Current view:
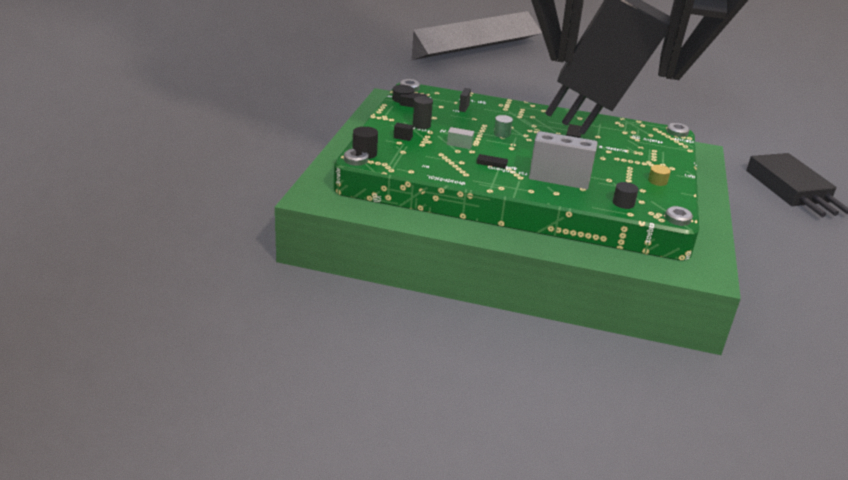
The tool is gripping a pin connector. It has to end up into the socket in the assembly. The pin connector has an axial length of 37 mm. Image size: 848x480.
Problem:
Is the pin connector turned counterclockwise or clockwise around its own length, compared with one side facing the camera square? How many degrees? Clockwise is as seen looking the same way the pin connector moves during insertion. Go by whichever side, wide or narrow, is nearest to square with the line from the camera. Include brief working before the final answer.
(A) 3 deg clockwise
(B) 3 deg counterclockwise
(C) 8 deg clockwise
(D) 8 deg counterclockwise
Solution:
Across its tip, its midline runs from [545, 112] to [584, 133]
Square to the camera, that would run from [546, 110] to [584, 135]
So it's rolled about 8° counterclockwise
=> D
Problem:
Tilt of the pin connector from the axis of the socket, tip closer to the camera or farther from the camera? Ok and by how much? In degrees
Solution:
8 deg farther
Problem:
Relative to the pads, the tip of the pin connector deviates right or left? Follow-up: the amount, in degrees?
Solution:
21 deg left
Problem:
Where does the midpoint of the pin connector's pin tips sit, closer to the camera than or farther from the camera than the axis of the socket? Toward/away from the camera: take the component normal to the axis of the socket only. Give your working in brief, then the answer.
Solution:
Tip at [565, 123], socket at [566, 140]
Gap along the axis ≈ 3.2 mm
Pushed straight in, it lands at [563, 134]
Its miss has a component of 5.3 px farther from the camera
Scale that way ≈ 1.56 px/mm
Offset = 5.3 / 1.56 = 3.4 mm
=> farther
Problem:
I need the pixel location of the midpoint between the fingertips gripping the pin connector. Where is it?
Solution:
[616, 58]
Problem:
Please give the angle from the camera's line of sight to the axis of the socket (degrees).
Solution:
66
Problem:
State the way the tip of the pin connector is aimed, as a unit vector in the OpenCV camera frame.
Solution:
[-0.38, 0.65, 0.65]
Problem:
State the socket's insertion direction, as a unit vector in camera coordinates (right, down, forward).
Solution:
[-0.07, 0.84, 0.54]
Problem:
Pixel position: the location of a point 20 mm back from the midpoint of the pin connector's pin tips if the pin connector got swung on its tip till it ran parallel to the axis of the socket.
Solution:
[577, 50]
